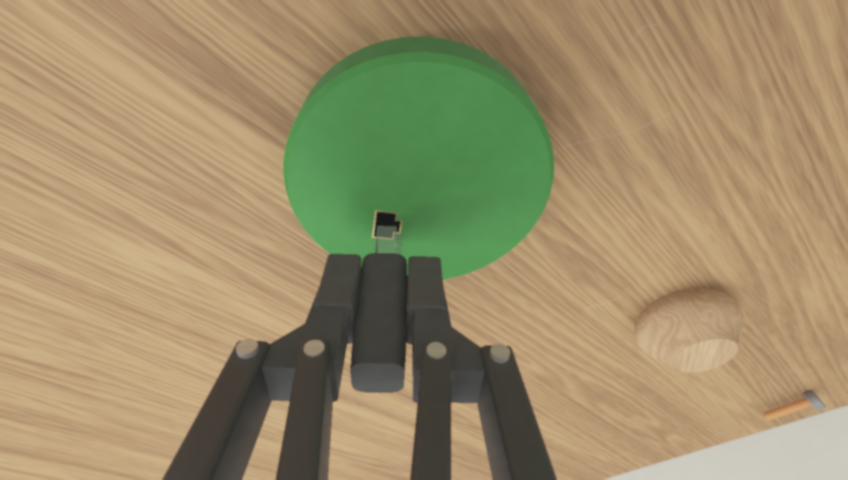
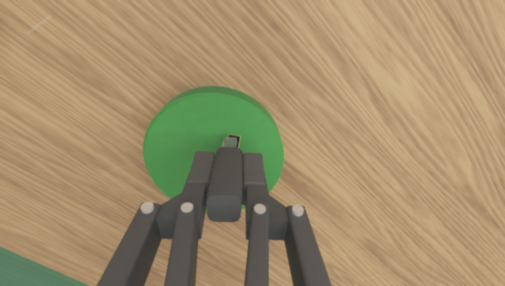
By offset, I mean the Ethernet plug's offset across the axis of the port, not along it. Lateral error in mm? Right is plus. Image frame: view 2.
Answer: -1 mm

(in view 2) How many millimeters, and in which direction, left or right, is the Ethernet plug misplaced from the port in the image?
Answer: 1 mm, left

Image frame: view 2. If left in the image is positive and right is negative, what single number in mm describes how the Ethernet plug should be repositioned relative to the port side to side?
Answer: -1 mm

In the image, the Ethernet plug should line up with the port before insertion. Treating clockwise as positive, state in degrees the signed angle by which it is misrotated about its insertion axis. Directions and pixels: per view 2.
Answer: -7°

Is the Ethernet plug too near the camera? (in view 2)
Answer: Yes

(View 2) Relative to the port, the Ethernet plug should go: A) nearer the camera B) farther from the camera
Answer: B
